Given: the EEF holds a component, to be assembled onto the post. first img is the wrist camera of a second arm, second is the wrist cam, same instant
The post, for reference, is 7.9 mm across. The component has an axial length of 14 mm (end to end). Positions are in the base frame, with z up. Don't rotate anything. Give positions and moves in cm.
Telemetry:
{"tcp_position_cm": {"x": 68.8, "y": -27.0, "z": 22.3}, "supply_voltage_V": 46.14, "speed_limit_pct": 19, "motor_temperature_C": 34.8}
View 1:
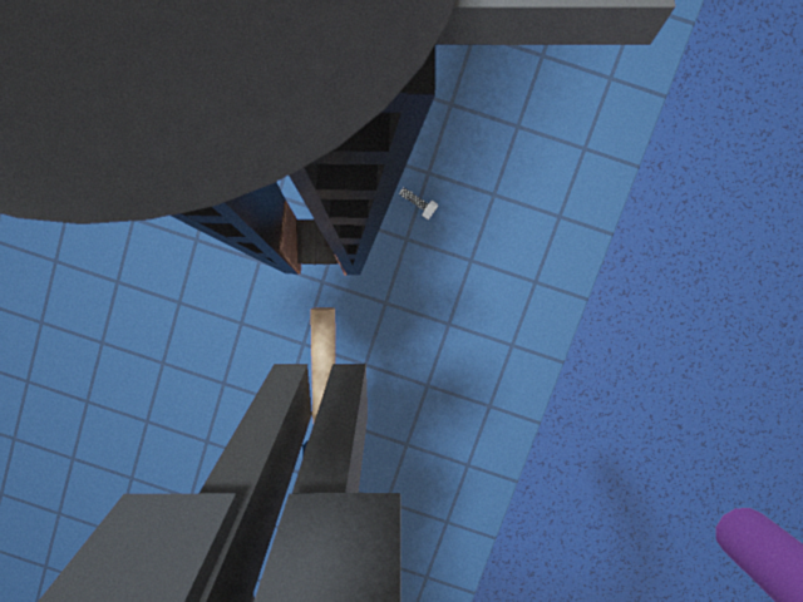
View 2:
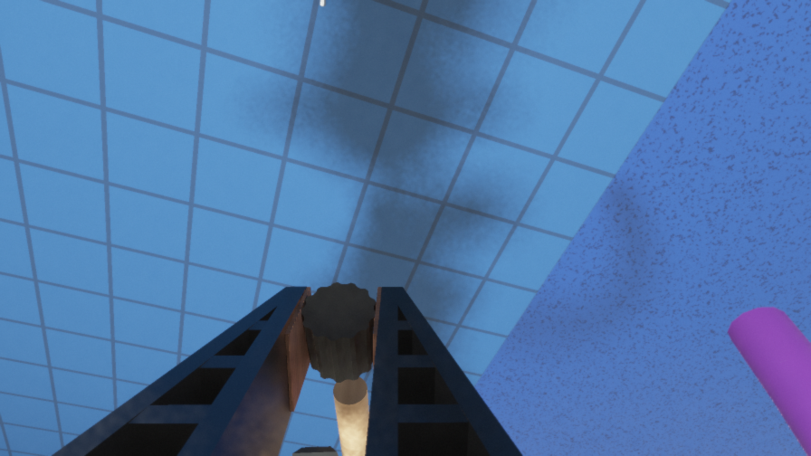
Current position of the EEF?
{"x": 68.8, "y": -27.0, "z": 22.3}
